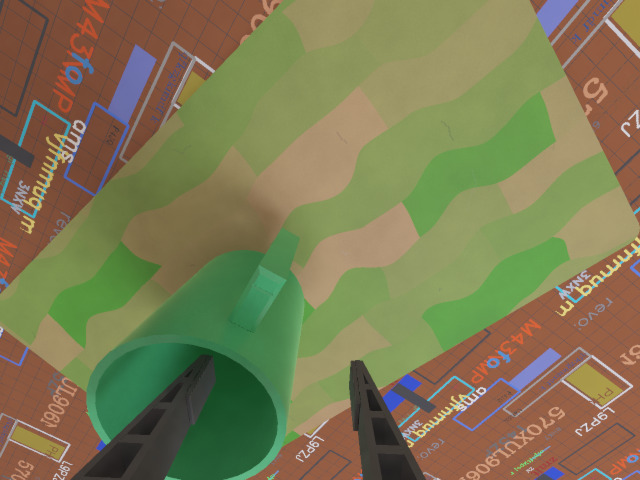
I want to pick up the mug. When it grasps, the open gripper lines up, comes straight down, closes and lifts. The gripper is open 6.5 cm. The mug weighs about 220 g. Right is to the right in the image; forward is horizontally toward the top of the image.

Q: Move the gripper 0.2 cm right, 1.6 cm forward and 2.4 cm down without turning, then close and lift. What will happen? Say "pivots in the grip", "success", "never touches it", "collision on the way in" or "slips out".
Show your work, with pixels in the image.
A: Open fingertips: [232, 312] and [351, 316]
Their height above the table: 4.1 cm
Way in: clear.
The fingers overlap it by 4.8 cm from their tips.
Width at the pads: 0.9 cm
Once gripped, the pads press on it about 10° from head-on.
Weight: about 220 g
Center of mass: [235, 329], 3.3 cm horizontally from the middle of where it's gripped
The pads can hold that.
Answer: success

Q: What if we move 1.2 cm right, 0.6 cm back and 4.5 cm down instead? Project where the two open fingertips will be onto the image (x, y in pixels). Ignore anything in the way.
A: [261, 324] and [361, 327]

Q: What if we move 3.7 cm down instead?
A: [238, 322] and [344, 326]

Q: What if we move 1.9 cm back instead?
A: [219, 397] and [348, 403]

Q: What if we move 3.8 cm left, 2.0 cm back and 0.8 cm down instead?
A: [155, 386] and [276, 391]
